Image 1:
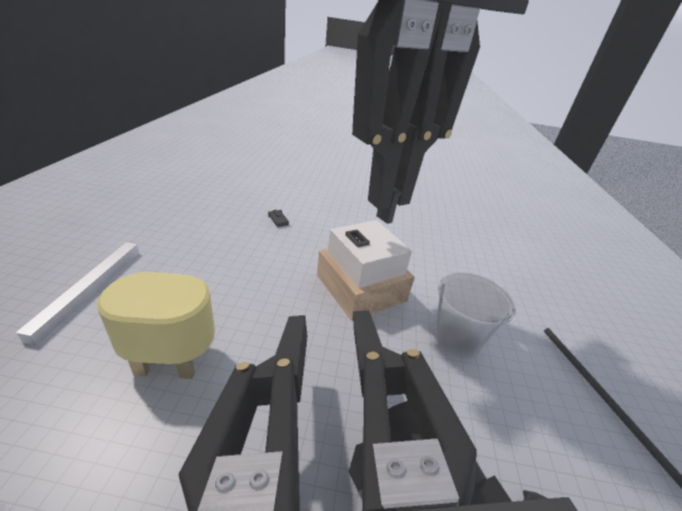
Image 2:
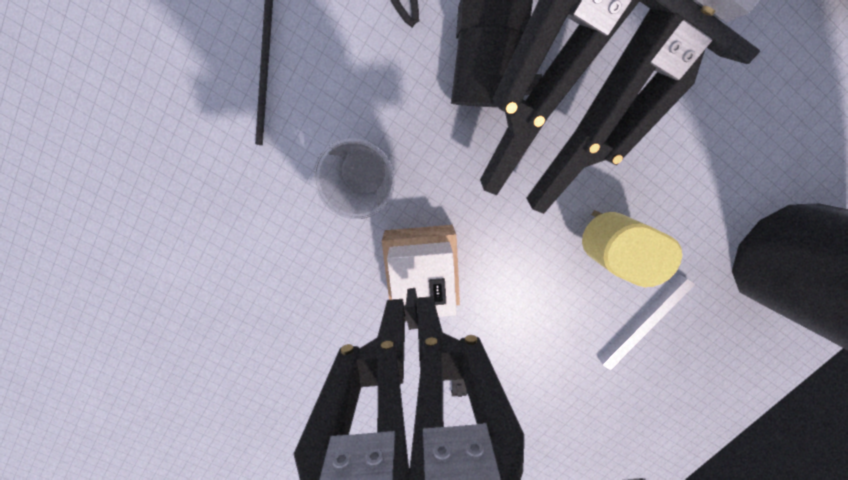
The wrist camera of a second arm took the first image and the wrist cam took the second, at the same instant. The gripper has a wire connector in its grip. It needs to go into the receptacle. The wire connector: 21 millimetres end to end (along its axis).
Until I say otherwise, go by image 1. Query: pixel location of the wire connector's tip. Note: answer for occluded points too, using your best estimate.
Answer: x=384, y=219

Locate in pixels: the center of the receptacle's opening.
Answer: x=357, y=236

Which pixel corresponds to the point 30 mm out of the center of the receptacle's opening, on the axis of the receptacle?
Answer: x=364, y=193

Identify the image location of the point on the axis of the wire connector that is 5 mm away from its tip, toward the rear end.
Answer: x=385, y=212

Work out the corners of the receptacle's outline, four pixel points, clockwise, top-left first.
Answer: x=349, y=232, x=356, y=231, x=365, y=240, x=359, y=242

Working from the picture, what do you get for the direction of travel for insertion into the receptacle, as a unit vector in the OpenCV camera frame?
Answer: [-0.12, 0.81, 0.58]

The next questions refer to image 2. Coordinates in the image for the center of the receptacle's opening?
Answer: x=437, y=292

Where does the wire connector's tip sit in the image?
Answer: x=413, y=296

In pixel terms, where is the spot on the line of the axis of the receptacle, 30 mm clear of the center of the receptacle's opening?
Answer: x=441, y=321

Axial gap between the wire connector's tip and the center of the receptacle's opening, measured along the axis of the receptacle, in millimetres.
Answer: 12.9 mm

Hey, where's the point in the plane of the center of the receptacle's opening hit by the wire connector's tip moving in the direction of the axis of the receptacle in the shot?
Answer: x=413, y=286

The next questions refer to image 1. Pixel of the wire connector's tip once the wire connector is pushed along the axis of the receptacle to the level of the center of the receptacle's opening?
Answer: x=380, y=237

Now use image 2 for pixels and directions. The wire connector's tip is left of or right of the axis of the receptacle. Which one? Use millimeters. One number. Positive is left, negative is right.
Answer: 13.8

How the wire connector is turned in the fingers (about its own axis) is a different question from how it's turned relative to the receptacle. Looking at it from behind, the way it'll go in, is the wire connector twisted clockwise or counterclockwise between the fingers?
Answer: counterclockwise

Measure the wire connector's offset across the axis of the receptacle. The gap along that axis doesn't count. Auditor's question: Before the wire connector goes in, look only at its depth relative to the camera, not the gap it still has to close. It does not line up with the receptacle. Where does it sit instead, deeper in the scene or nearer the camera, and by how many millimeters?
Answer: Nearer the camera, 5.4 mm

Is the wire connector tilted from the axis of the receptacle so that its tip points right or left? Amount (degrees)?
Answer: Right, 2°

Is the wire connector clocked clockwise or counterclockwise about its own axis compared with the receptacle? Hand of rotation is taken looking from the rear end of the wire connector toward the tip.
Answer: Counterclockwise

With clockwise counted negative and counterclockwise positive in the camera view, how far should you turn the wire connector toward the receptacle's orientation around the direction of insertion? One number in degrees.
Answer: -5°
